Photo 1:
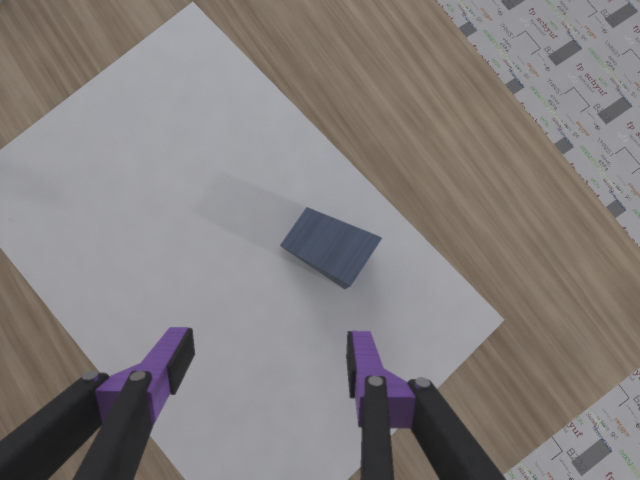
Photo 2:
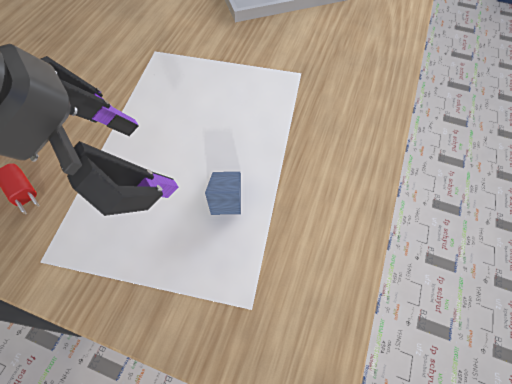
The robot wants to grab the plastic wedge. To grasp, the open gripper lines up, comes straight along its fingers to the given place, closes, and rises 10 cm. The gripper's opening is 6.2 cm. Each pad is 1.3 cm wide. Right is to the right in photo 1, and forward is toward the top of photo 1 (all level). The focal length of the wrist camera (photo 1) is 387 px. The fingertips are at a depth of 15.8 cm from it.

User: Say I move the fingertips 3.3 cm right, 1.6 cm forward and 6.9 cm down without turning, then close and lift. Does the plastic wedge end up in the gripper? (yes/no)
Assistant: no

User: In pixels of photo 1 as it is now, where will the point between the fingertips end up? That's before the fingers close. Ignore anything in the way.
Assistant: (341, 302)

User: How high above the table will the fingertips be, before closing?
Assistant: 1.0 cm
